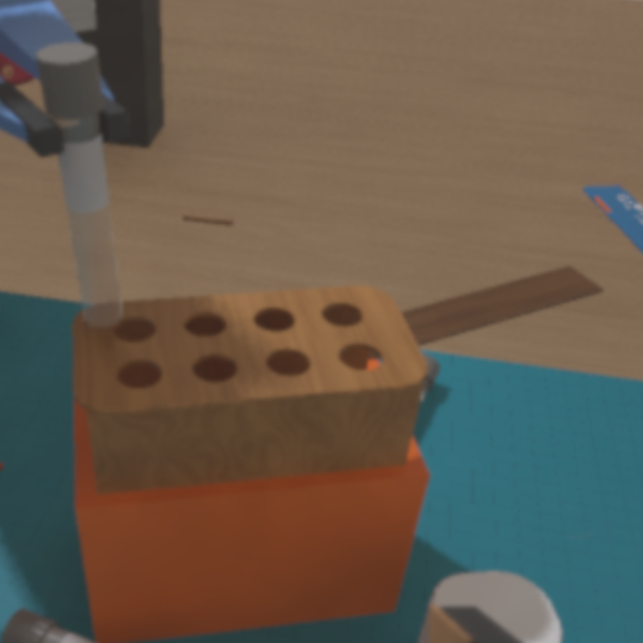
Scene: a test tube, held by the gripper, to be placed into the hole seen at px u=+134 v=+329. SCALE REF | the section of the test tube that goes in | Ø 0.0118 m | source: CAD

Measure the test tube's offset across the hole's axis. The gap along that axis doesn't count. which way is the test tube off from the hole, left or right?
left
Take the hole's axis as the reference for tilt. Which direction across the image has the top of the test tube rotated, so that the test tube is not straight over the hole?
Left
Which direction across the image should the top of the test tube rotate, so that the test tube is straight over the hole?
Right
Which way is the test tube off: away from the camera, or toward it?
away
